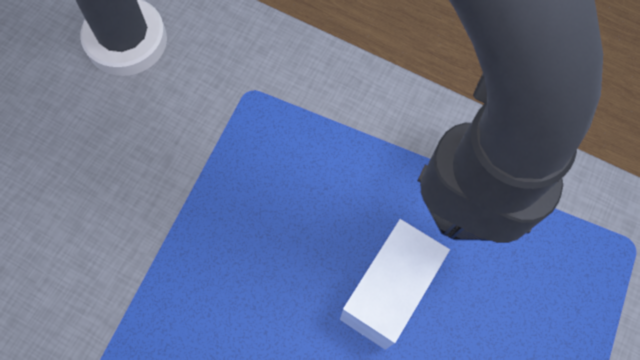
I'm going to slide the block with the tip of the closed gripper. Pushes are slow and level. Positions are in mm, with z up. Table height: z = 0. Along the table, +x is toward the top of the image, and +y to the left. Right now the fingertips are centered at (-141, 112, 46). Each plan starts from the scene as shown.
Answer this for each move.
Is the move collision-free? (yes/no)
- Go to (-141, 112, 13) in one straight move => yes
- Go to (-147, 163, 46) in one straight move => no
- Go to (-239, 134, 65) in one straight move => no
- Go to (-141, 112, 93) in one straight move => yes
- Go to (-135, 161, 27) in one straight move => no
